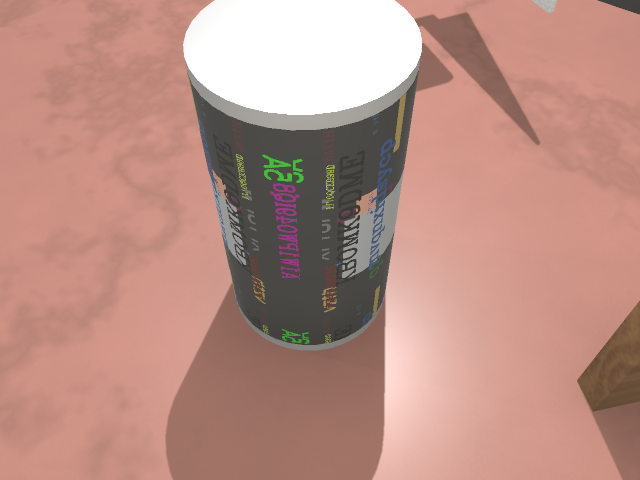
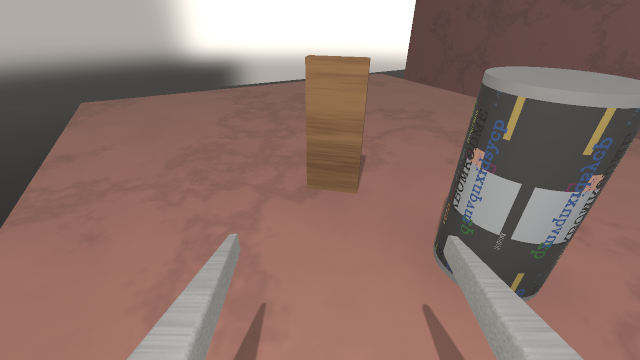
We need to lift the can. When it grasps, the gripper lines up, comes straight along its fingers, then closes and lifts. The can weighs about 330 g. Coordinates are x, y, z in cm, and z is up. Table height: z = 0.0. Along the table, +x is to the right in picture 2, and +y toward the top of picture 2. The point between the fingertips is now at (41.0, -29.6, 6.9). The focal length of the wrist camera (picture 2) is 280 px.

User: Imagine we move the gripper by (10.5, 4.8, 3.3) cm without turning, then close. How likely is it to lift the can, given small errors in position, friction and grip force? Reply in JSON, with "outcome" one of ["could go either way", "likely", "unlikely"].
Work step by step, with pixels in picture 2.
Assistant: Open fingertips: (471, 124) and (639, 126)
Their height above the table: 10.1 cm
Way in: clear.
The fingers overlap it by 2.5 cm from their tips.
Width at the pads: 6.3 cm
Once gripped, the pads press on it about 15° from head-on.
Weight: about 330 g
Center of mass: (515, 187)
The pads can hold that.
Answer: {"outcome": "likely"}
